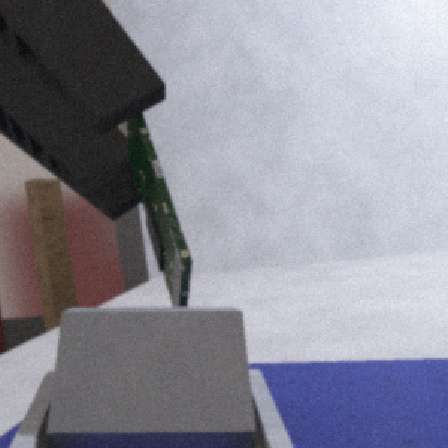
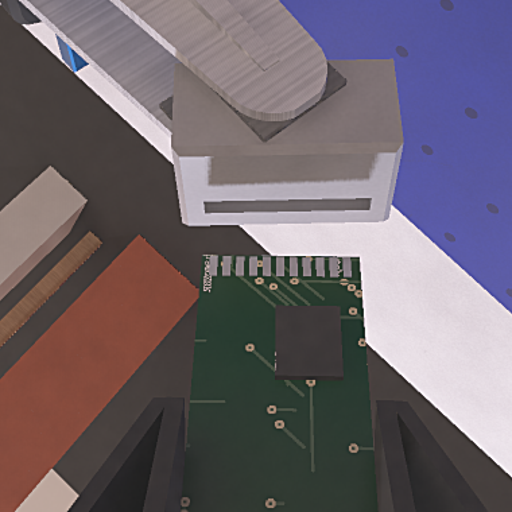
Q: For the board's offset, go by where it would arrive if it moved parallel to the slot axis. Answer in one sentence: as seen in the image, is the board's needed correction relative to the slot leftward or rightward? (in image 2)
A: Its needed correction is rightward.

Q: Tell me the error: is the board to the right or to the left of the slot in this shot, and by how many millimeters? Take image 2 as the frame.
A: To the left, 1 millimeter

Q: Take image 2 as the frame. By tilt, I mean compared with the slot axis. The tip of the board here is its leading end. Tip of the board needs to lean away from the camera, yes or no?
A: No

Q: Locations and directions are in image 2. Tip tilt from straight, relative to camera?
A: 14.4° away from the camera.

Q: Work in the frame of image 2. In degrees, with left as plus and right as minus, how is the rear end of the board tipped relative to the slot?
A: +1.7°
